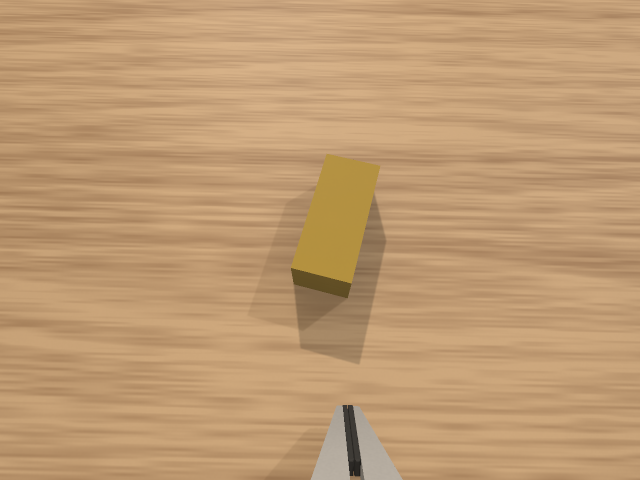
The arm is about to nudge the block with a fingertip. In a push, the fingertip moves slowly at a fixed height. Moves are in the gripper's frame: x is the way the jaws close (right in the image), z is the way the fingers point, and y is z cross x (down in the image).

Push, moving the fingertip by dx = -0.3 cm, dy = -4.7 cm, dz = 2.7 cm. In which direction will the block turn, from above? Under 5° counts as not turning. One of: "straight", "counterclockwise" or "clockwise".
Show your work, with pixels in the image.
The push goes from (347, 411) to (339, 257).
In the image, it goes mostly up.
The center of mass is at (337, 225).
The push's line passes through the center of mass.
Pushing up, through the center of mass, slides it with almost no turn.
Answer: straight
